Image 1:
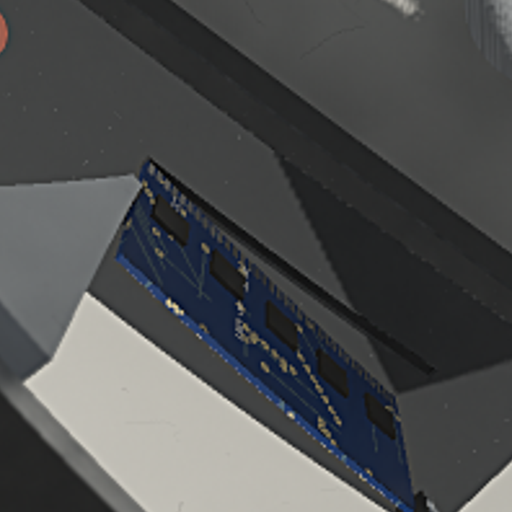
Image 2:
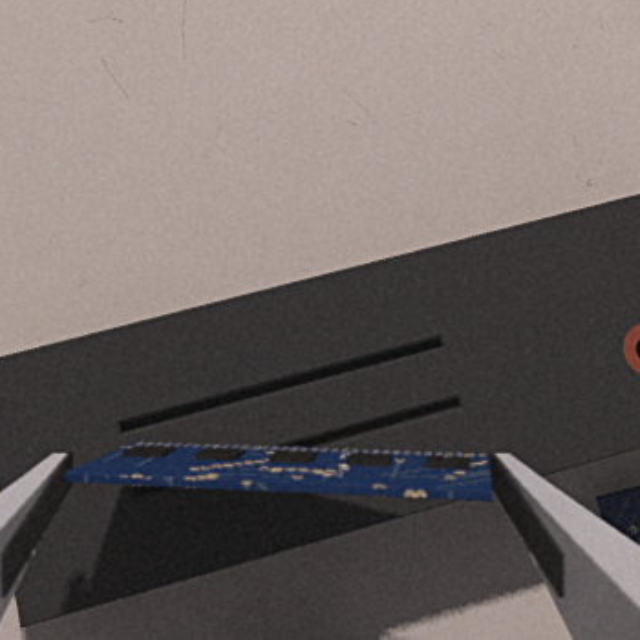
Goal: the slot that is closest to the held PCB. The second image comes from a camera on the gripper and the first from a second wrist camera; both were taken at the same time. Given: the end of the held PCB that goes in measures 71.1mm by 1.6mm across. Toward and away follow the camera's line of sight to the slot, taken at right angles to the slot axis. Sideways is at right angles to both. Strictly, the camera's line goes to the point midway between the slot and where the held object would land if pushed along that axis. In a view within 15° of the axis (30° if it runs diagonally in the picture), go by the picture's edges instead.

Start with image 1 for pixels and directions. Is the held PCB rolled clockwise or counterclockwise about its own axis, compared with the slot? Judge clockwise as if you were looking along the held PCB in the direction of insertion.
Clockwise
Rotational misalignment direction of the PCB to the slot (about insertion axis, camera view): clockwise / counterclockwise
clockwise
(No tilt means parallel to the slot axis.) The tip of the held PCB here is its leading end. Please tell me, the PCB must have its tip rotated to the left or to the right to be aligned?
To the right.
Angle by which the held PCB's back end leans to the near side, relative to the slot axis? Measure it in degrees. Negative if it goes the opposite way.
-1
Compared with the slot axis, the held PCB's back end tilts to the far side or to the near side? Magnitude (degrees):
Far side, 1°
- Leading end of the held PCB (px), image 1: x=277, y=291
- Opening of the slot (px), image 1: x=288, y=270
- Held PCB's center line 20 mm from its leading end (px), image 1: x=277, y=352
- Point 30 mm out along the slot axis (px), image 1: x=250, y=335
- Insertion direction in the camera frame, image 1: [0.23, -0.12, 0.96]
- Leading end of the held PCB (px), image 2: x=304, y=451
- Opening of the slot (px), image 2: x=299, y=446
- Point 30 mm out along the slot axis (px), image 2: x=313, y=459
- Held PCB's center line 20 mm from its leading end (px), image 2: x=284, y=470
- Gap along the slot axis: 11 mm
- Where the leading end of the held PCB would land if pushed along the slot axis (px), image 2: x=299, y=447
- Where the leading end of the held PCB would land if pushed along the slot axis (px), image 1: x=289, y=270
